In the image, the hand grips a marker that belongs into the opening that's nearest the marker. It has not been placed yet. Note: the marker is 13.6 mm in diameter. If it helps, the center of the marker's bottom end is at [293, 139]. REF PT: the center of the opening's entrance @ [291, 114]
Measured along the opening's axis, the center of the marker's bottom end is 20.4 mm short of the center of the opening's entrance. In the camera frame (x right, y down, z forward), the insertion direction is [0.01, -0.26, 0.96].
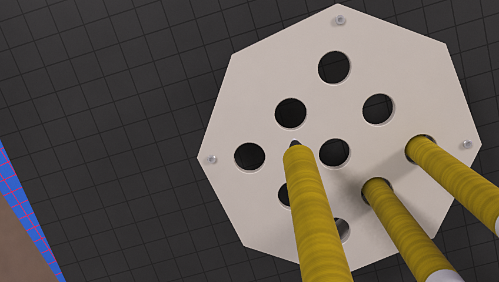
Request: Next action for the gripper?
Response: Tilt the marker's rear end 8.2° toward the top of the picture, pivoting on its leading end. Shift the marker 8 mm toward the top of the picture. Then push it straight in.
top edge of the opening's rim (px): [291, 98]
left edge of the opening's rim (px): [274, 114]
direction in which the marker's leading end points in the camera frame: [0.00, -0.40, 0.92]
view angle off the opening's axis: 12.7°
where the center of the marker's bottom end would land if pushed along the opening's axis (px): [290, 129]
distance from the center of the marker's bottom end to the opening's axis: 8 mm
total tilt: 8.2°
